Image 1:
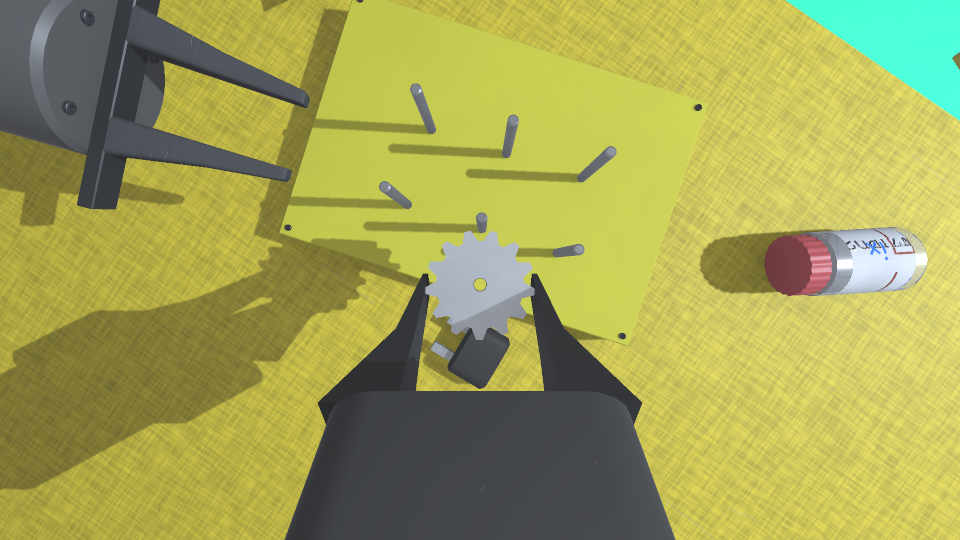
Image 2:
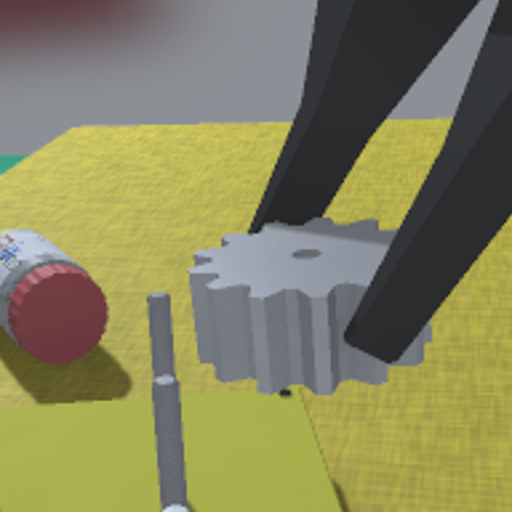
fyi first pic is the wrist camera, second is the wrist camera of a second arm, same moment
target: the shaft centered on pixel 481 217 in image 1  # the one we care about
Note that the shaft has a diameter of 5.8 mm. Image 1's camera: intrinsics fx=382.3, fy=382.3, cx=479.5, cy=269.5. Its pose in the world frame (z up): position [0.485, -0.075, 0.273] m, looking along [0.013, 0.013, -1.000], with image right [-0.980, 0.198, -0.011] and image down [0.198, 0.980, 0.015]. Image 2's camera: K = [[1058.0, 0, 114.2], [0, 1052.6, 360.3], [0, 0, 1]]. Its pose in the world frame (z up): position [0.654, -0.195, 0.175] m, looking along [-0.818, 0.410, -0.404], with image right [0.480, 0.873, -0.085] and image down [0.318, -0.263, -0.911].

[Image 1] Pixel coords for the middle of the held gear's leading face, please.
[480, 284]
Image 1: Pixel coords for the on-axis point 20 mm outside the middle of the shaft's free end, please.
[481, 212]
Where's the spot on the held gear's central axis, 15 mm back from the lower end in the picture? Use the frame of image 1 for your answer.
[480, 284]
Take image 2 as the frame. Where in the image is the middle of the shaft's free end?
[165, 379]
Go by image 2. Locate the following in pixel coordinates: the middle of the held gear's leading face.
[312, 344]
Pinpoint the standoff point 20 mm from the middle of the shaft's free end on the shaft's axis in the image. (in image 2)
[158, 289]
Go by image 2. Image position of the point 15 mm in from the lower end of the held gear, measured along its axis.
[307, 278]
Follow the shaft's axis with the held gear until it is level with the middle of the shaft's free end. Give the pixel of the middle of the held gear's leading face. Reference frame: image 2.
[312, 350]
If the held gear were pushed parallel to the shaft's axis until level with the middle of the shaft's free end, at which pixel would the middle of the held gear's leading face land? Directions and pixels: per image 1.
[480, 284]
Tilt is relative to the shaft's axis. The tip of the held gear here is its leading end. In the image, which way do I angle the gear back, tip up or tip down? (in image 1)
Tip up
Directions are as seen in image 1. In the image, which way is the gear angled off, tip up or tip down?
Tip down
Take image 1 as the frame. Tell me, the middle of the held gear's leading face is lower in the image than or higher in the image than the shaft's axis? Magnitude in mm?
33 mm lower
